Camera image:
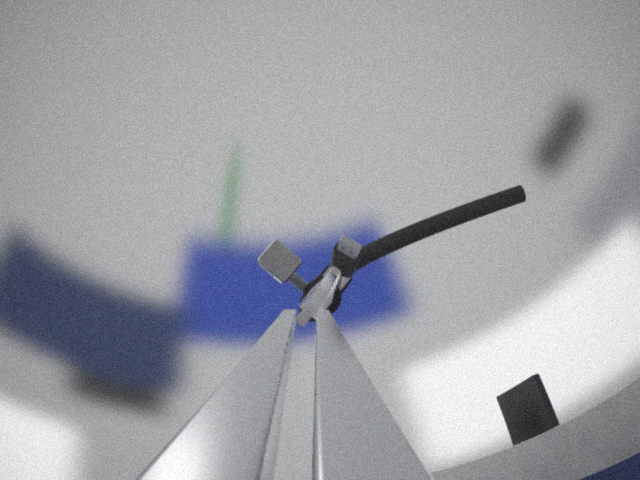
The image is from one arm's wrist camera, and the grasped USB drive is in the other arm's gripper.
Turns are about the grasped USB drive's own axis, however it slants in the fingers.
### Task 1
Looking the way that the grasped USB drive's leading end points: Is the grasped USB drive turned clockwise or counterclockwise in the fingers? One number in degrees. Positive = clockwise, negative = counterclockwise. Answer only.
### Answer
+5
